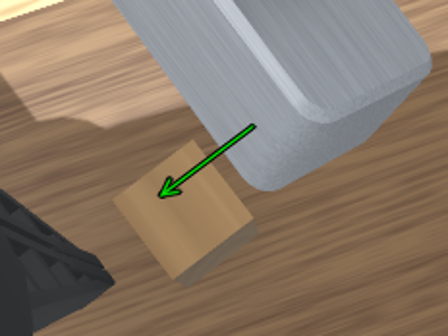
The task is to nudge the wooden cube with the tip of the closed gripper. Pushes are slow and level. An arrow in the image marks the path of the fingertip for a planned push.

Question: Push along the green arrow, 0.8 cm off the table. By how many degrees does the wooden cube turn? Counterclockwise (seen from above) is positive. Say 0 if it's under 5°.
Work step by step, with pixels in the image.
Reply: The push goes from (252, 126) to (161, 194).
In the image, it goes mostly left.
The center of mass is at (190, 218). Projected to the push's height, it's at (193, 221).
The push's line passes above the center of mass.
Pushing left, above the center of mass, turns it counterclockwise.
Answer: 33
